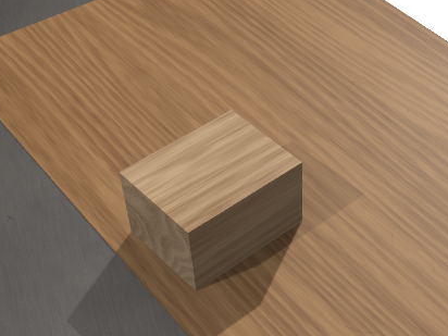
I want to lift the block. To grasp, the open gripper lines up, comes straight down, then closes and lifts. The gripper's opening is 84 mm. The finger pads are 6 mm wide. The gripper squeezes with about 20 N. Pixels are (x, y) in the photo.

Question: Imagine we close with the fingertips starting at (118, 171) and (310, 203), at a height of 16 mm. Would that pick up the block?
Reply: Yes
